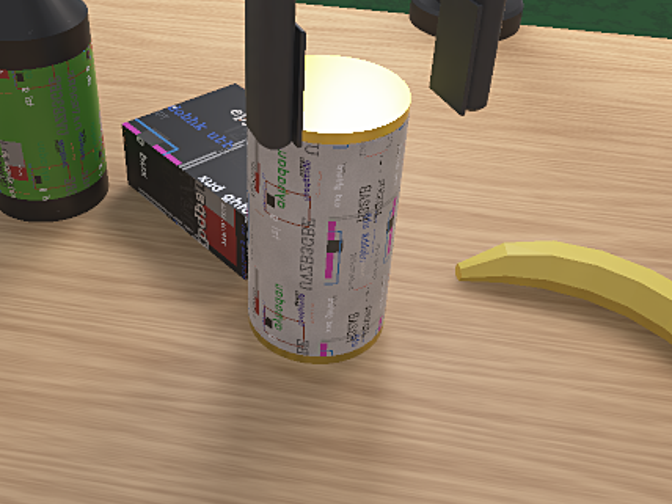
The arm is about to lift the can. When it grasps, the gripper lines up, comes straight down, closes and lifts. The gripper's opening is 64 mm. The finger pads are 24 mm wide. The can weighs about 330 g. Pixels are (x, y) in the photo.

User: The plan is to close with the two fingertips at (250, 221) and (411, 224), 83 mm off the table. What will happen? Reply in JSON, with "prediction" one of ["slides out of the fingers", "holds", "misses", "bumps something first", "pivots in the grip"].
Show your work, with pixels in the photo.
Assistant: Way in: clear.
The fingers overlap it by 39 mm from their tips.
They meet a corner or a slope.
That's too steep for friction to hold.
Answer: {"prediction": "slides out of the fingers"}
